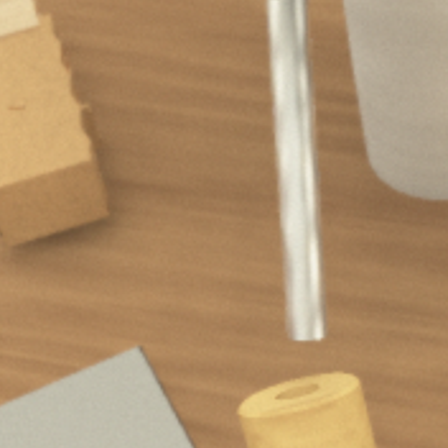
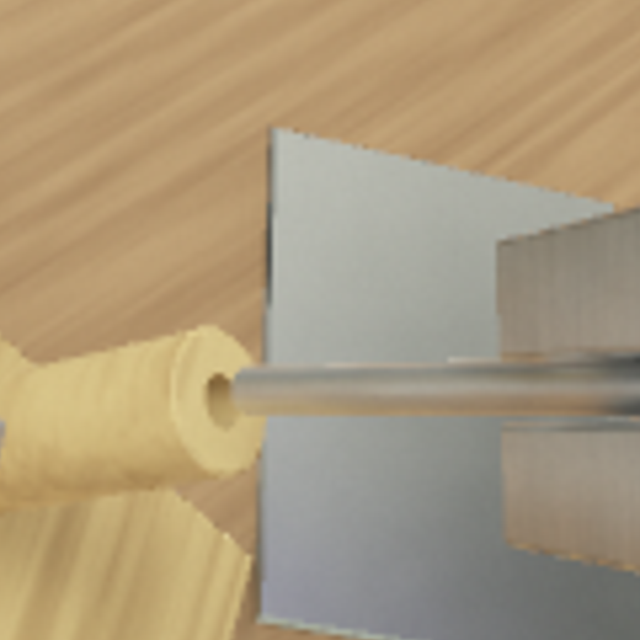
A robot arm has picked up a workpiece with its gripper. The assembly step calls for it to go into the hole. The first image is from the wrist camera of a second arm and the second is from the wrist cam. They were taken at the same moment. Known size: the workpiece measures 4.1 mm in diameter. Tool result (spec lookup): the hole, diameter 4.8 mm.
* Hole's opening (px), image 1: (297, 392)
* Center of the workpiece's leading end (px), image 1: (307, 336)
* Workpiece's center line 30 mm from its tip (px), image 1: (288, 25)
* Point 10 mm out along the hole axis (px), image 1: (273, 299)
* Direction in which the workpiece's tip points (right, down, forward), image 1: [0.05, 0.96, 0.29]
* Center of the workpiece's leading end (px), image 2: (248, 390)
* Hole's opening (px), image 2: (222, 401)
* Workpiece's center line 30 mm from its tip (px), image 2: (556, 387)
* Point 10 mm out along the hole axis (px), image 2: (316, 382)
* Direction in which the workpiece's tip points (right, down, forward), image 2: [-0.68, 0.05, 0.73]
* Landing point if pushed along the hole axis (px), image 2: (192, 401)
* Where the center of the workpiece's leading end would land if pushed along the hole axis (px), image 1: (322, 393)
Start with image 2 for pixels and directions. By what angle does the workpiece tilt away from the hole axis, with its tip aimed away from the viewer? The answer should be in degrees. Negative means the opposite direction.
7
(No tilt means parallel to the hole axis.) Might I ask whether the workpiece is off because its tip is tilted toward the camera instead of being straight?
No
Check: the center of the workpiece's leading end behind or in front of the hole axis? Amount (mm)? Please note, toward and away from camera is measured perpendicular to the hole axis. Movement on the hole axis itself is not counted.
In front, 4.1 mm
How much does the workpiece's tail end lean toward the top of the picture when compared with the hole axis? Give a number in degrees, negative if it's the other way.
-8
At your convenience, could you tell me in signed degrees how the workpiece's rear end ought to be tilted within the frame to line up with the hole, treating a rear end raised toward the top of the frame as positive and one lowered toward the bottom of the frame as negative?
+8°
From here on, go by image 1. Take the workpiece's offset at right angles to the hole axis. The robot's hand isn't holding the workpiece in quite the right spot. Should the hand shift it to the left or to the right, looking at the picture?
It should shift it to the left.
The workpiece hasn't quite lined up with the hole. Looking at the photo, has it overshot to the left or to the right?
It has overshot to the right.
